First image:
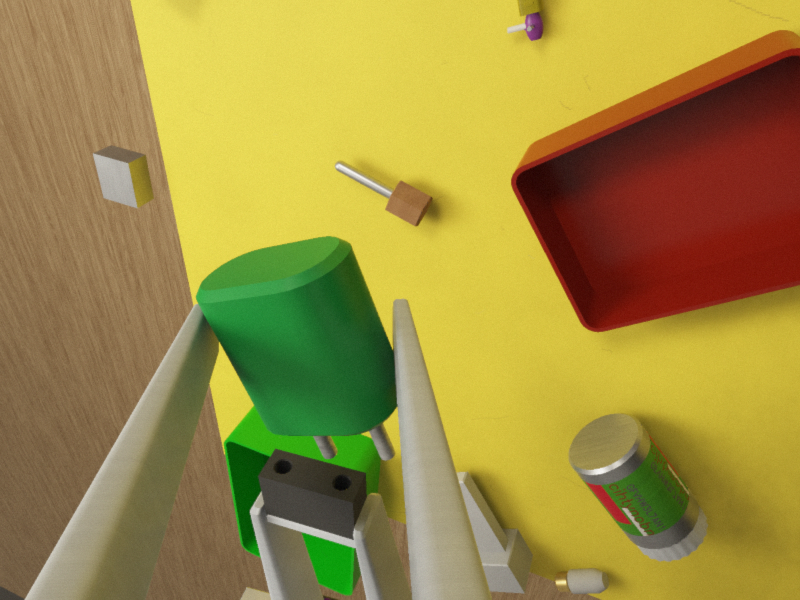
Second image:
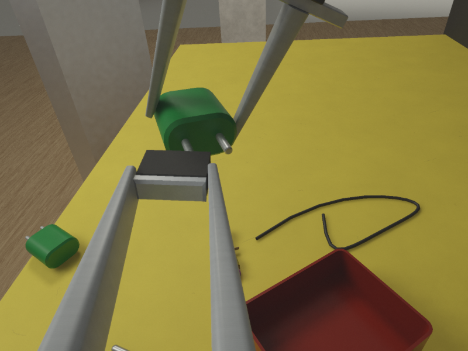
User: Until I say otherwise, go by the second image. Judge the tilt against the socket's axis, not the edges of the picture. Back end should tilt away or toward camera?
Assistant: toward
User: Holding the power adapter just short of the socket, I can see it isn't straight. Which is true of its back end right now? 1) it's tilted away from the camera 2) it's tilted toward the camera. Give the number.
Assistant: 1
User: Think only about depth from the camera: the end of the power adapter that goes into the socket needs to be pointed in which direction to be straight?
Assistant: Away from the camera
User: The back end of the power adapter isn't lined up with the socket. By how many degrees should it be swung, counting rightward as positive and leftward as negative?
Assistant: +20°
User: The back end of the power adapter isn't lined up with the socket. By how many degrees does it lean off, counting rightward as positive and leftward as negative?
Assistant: -20°
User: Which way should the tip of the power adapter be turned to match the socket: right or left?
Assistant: Left
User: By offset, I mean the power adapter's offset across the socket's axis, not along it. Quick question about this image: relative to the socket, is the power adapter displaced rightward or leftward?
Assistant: It's displaced rightward.
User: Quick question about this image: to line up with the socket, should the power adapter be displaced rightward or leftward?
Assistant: It should be displaced leftward.
